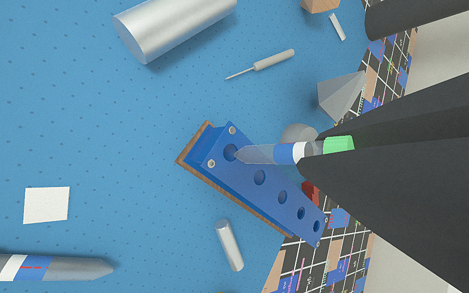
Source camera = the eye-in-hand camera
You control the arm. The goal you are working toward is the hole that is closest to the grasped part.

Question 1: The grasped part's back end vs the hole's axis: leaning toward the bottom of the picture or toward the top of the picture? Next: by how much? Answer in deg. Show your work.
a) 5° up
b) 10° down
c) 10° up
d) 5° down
Tip at [235, 154]
50 mm back along its center line: [294, 153]
If it were straight, that would be at [286, 160]
The difference has a component of 7.8 px toward the top of the picture
At about 1.71 px/mm, that's 7.8 / 1.71 = 4.6 mm
Its back end leans asin(4.6 / 50) = 5° that way, so its tip points toward the bottom of the picture
Answer: a

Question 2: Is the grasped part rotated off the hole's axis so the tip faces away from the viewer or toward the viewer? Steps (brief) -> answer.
Tip at [235, 154]
50 mm back along its center line: [294, 153]
If it were straight, that would be at [286, 160]
The difference has a component of 9.2 px away from the viewer
At about 1.09 px/mm, that's 9.2 / 1.09 = 8.4 mm
Its back end leans asin(8.4 / 50) = 10° that way, so its tip points toward the viewer
Answer: toward

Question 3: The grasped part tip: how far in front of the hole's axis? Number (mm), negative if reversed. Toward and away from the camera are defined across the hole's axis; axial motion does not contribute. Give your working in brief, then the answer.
Tip at [235, 154], hole at [230, 152]
Gap along the axis ≈ 0.5 mm
Pushed straight in, it lands at [234, 154]
Its miss has a component of 4.2 px away from the viewer
Scale that way ≈ 1.03 px/mm
Offset = 4.2 / 1.03 = 4.1 mm
Answer: -4.1

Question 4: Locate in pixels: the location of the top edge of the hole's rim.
[231, 143]

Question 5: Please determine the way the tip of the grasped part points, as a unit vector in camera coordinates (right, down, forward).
[-0.71, 0.05, 0.70]

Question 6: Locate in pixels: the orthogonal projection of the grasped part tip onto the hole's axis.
[231, 152]
